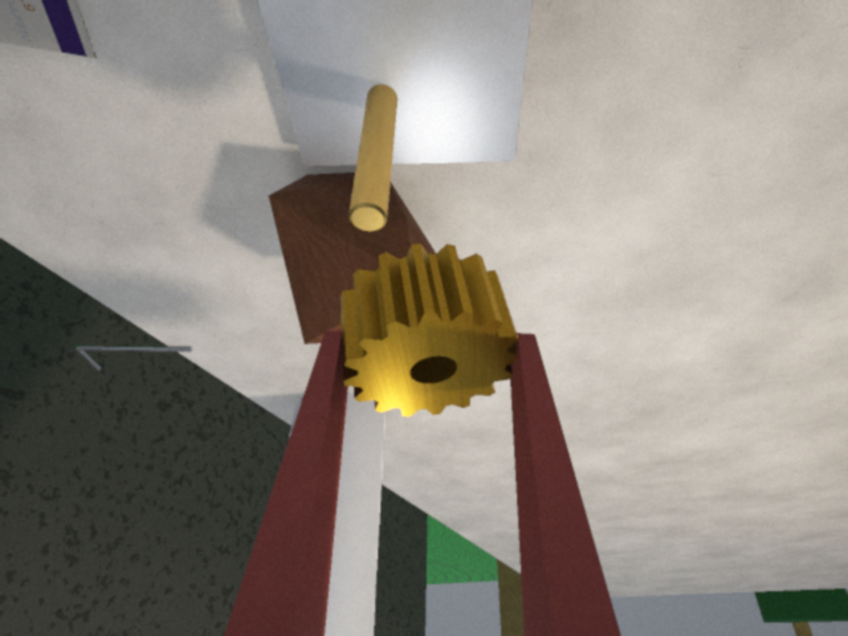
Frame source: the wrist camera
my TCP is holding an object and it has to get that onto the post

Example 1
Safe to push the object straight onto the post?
No. Swing the object's back end 8.9° left and 5.2° away from the camera, pivoting on its leading end. Shift the object 15.0 mm left and 3.4 mm toward the camera. Then guide it straight on.
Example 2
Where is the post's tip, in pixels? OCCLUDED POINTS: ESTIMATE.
(367, 219)
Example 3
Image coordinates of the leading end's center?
(421, 304)
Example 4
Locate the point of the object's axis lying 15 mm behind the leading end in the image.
(430, 354)
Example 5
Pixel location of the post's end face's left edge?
(351, 217)
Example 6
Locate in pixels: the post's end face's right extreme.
(383, 220)
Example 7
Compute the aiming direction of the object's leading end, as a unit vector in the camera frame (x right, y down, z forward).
[-0.14, -0.76, 0.64]
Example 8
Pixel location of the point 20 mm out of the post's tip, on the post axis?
(360, 278)
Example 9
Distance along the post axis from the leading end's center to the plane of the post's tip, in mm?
23.7 mm
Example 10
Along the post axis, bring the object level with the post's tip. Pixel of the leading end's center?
(423, 233)
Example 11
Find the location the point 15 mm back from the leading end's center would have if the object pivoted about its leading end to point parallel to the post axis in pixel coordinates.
(419, 357)
